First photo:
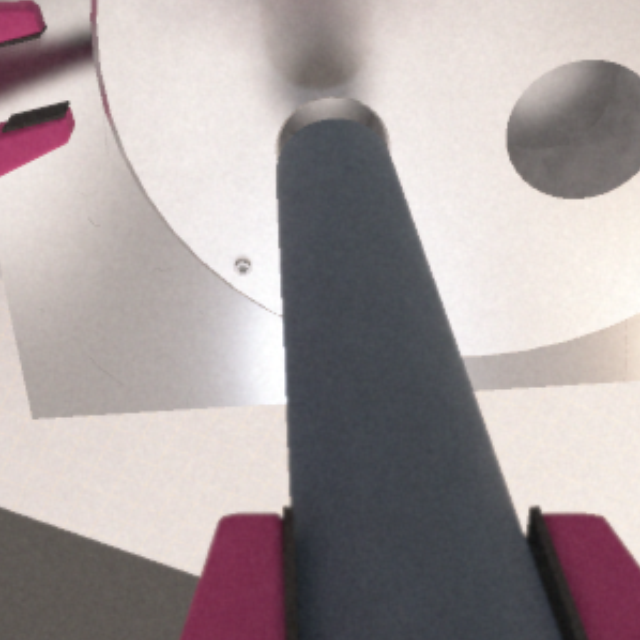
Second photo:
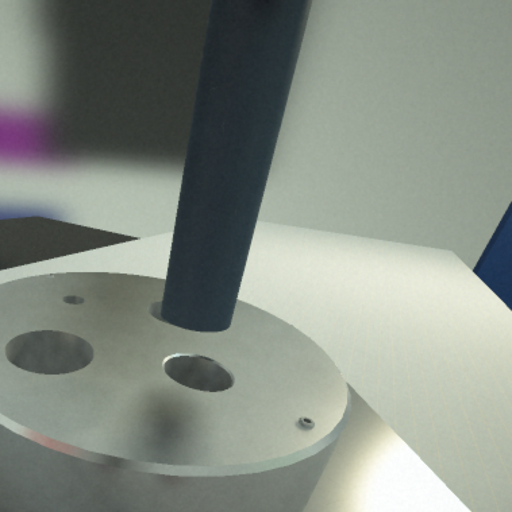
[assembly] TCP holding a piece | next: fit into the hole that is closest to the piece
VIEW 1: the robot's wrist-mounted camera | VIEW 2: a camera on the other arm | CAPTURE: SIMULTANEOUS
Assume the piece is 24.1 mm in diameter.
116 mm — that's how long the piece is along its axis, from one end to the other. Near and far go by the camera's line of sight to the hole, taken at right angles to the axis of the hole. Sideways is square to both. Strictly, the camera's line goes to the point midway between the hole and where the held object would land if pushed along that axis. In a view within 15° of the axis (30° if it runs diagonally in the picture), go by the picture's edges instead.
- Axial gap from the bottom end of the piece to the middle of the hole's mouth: 22.1 mm
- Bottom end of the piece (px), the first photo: x=334, y=172
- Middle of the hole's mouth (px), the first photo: x=332, y=149
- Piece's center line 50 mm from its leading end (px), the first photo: x=364, y=329
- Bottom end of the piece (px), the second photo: x=194, y=317

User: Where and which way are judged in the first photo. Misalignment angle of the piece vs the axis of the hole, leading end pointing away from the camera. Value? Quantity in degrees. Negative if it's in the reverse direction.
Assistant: +1
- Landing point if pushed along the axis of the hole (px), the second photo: x=182, y=370

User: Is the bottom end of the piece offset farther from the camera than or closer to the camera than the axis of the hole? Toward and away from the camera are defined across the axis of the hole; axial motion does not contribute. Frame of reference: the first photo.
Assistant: Closer
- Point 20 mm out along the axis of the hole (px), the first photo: x=340, y=192

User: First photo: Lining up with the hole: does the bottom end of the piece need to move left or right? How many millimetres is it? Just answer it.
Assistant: Right, 0.5 mm

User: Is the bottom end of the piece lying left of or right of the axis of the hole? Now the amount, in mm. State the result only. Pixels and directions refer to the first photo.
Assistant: Left, 0.5 mm
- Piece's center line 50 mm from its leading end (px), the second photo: x=226, y=164
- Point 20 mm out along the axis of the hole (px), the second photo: x=209, y=323
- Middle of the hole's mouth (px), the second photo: x=197, y=370
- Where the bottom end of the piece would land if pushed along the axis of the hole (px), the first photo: x=326, y=126
